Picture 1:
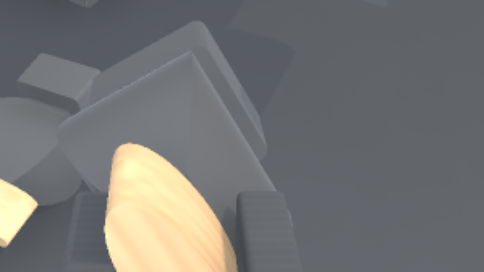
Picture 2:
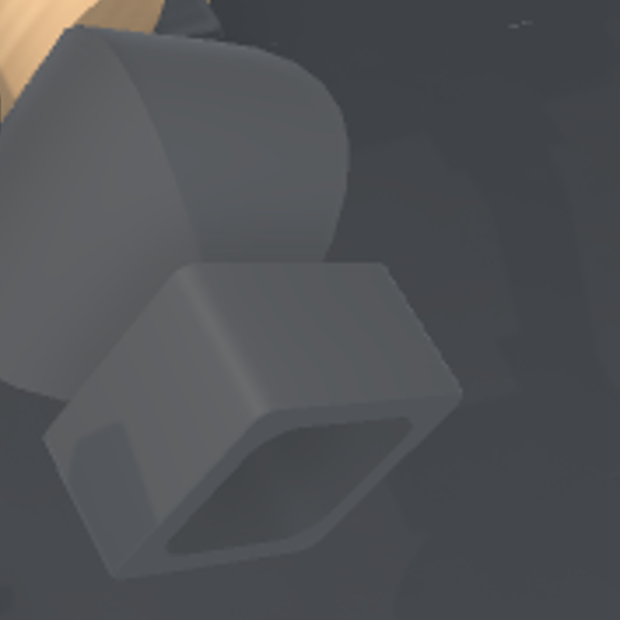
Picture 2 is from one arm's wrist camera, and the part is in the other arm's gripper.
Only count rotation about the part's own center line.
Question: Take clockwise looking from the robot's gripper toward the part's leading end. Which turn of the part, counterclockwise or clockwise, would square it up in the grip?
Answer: clockwise
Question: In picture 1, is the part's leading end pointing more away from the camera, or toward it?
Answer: away
